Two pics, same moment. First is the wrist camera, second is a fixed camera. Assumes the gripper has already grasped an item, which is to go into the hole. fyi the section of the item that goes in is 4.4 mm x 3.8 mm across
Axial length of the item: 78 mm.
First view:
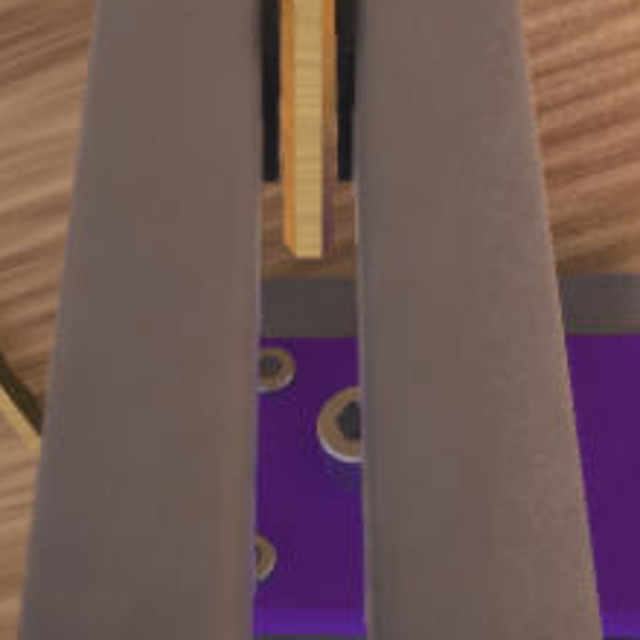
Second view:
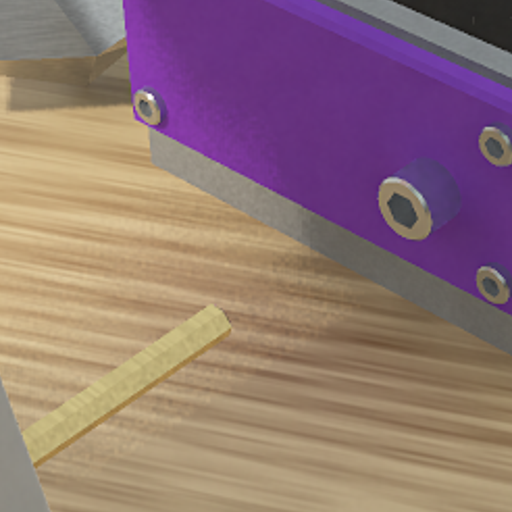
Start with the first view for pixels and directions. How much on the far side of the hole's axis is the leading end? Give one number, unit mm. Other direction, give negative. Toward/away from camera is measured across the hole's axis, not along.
-3.0
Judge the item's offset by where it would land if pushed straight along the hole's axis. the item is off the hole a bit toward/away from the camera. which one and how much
toward, 3.0 mm
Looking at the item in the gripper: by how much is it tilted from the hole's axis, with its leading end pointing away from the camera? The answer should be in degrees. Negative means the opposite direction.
-5
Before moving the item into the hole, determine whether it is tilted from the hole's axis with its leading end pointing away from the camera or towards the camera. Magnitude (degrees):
towards, 5°
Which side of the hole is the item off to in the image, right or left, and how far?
Left, 1.3 mm
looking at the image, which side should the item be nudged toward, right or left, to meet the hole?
right
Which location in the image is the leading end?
(308, 243)
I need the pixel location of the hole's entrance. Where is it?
(360, 421)
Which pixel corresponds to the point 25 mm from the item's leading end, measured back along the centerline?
(308, 29)
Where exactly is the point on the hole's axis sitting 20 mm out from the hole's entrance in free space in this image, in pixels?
(335, 301)
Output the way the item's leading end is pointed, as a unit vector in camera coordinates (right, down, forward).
[0.00, 0.83, 0.55]
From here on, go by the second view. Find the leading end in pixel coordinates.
(222, 318)
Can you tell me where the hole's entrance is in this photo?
(402, 210)
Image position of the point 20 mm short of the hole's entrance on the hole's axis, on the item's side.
(295, 285)
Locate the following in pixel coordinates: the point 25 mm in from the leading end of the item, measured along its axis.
(52, 434)
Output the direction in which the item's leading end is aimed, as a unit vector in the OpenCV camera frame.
[0.75, -0.53, 0.40]
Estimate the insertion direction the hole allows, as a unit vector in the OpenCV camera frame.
[0.67, -0.49, 0.55]
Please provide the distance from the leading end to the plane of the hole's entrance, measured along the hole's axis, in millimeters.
33.1 mm
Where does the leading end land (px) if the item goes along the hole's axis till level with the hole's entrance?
(405, 191)
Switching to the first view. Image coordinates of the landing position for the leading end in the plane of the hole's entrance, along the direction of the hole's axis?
(353, 449)
